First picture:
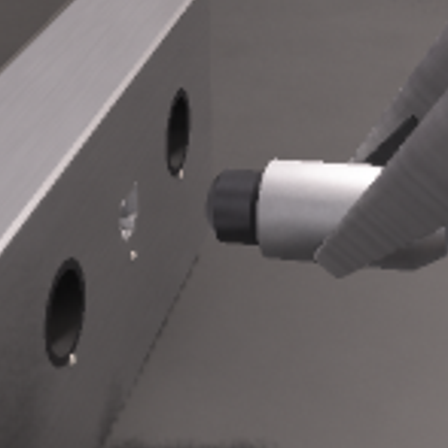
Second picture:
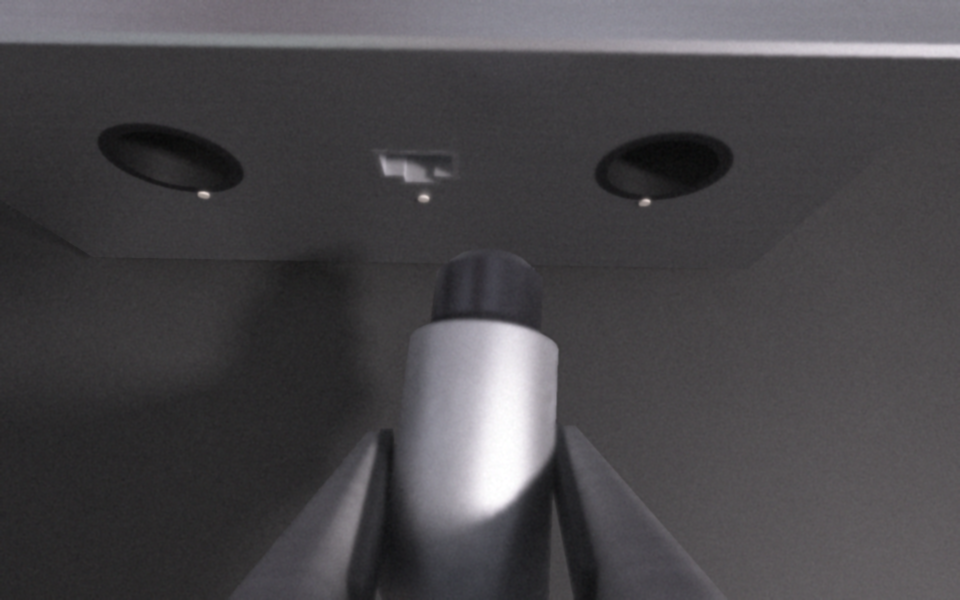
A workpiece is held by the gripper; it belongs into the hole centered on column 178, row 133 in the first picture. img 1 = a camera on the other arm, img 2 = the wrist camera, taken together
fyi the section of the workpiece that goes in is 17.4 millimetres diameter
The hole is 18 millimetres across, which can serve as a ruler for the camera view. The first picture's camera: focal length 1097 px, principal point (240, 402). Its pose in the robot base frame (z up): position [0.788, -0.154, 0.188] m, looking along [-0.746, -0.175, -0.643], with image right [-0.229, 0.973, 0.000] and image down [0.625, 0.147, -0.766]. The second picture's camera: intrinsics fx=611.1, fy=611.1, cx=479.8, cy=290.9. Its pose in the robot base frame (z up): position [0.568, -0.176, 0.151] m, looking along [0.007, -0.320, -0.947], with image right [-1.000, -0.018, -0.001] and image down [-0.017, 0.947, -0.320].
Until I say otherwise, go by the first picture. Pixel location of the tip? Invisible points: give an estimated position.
(214, 205)
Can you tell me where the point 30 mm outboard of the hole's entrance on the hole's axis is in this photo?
(293, 145)
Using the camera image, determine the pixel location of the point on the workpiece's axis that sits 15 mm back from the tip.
(275, 209)
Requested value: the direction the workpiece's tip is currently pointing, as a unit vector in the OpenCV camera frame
[-0.95, -0.12, 0.28]
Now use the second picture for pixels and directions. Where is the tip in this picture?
(490, 266)
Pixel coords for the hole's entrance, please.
(662, 169)
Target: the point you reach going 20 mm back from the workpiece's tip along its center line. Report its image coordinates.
(480, 384)
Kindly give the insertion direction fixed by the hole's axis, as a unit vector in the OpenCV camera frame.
[0.02, -0.95, 0.32]
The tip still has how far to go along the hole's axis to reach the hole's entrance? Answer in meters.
0.0169 m
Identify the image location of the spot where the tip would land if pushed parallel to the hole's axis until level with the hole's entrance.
(492, 175)
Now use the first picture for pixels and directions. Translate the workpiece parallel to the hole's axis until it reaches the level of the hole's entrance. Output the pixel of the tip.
(146, 196)
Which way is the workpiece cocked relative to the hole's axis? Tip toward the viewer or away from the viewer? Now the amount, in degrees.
6° away
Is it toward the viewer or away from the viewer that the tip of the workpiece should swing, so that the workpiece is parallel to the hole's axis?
Toward
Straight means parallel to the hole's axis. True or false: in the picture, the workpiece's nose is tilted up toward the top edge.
False
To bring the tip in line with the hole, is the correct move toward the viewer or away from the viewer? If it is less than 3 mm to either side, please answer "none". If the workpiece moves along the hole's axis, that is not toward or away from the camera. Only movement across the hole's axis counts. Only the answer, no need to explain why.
Away
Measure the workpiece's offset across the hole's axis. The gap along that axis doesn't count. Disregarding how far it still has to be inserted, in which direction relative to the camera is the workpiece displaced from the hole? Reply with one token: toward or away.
toward
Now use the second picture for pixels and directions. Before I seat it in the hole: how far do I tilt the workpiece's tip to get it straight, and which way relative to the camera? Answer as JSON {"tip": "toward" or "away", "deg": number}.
{"tip": "toward", "deg": 5}
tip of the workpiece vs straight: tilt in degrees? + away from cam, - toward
+5°
